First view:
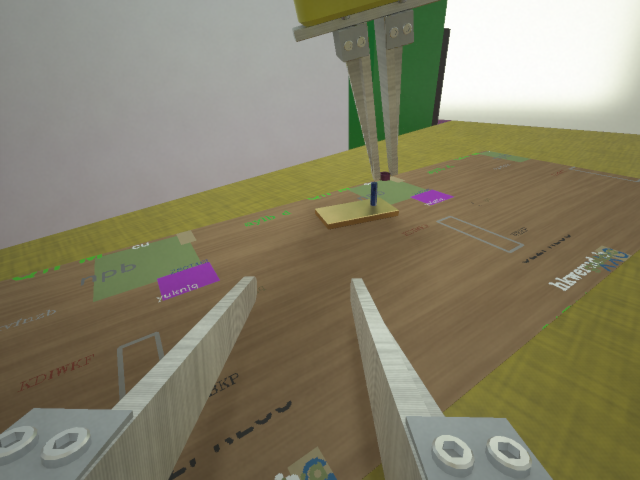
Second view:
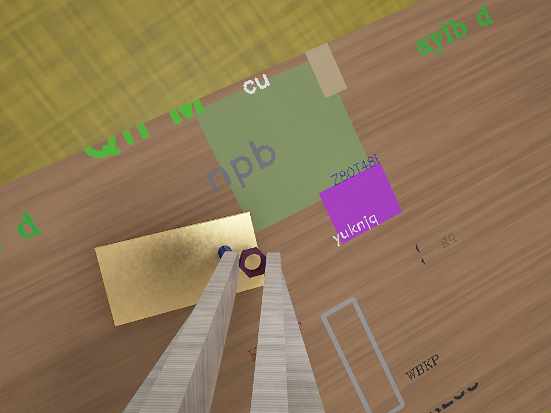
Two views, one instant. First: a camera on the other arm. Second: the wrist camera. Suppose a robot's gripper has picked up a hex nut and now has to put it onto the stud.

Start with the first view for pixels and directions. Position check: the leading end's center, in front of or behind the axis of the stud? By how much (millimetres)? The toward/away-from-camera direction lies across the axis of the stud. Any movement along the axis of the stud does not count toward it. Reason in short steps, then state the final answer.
Leading end at (384, 179), stud at (374, 182)
Gap along the axis ≈ 2.6 mm
Pushed straight on, it lands at (384, 182)
Its miss has a component of 0.8 px away from the viewer
Scale that way ≈ 0.37 px/mm
Offset = 0.8 / 0.37 = 2.2 mm
So: 2.2 mm behind

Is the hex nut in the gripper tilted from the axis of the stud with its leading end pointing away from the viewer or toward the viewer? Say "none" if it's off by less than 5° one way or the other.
none

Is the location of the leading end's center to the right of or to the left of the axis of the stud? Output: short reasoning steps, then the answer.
Leading end at (384, 179), stud at (374, 182)
Gap along the axis ≈ 2.6 mm
Pushed straight on, it lands at (384, 182)
Its miss has a component of 9.6 px to the right
Scale that way ≈ 1.17 px/mm
Offset = 9.6 / 1.17 = 8.2 mm
So: right
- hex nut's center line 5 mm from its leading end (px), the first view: (384, 173)
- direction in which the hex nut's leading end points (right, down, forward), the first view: [0.03, 0.86, 0.52]
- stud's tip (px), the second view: (228, 259)
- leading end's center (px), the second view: (251, 260)
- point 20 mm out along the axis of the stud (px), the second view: (233, 269)
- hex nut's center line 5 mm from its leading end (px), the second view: (253, 263)
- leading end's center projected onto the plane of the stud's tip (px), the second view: (251, 259)

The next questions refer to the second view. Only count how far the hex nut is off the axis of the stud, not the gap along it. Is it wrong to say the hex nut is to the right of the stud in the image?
No

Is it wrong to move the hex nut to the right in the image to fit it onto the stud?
Yes
